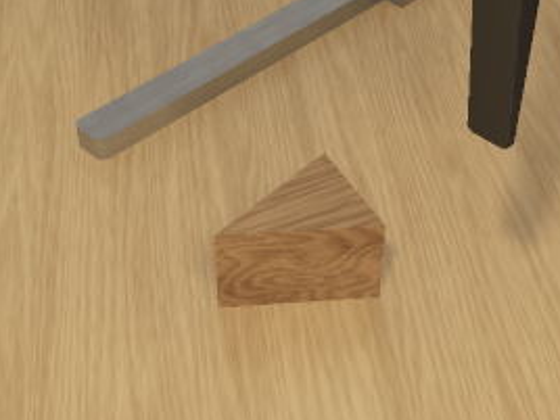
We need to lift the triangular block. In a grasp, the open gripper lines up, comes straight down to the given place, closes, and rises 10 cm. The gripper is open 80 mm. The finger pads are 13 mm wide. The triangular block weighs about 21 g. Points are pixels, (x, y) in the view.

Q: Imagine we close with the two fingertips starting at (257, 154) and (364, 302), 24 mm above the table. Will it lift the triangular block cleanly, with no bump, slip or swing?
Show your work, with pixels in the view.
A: Way in: clear.
The fingers overlap it by 9 mm from their tips.
Width at the pads: 31 mm
Once gripped, the pads press on it about 20° from head-on.
Weight: about 21 g
Center of mass: (308, 240), 0 mm horizontally from the middle of where it's gripped
The pads can hold that.
Answer: Yes
